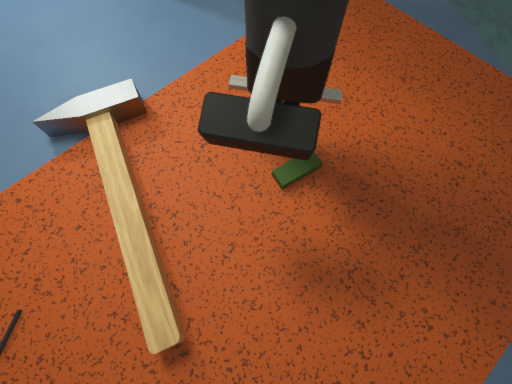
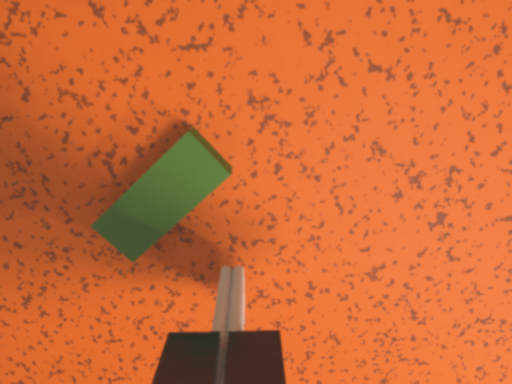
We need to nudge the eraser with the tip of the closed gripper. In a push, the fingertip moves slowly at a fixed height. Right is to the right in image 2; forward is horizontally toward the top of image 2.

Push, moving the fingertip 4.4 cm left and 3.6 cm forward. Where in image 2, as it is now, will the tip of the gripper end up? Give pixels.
(110, 200)

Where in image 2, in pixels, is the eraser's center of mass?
(162, 196)

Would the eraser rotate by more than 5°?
Yes

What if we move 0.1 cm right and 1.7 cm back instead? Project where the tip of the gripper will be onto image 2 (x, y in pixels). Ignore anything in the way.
(237, 319)
